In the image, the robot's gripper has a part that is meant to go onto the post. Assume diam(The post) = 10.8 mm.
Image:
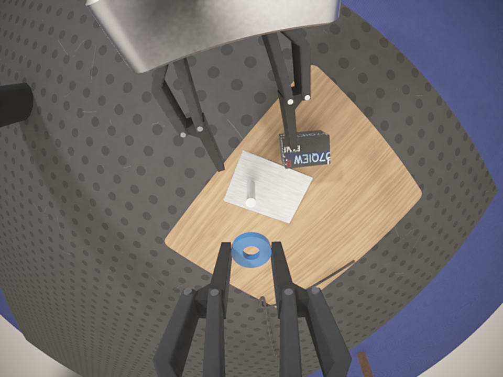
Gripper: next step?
It's lined up and straight, so push it straight on.

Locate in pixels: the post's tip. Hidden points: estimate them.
(250, 202)

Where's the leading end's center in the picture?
(251, 247)

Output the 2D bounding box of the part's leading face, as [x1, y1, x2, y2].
[231, 231, 270, 262]

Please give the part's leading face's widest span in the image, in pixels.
39 px

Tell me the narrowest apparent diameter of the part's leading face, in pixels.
31 px

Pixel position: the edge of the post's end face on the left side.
(245, 202)

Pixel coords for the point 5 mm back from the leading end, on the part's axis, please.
(251, 251)

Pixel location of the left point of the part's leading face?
(231, 247)

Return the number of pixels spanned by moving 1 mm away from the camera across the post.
0.9

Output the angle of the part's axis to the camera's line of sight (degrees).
37°

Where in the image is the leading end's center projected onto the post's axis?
(251, 246)

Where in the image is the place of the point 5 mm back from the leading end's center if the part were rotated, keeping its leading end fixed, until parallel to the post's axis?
(251, 251)
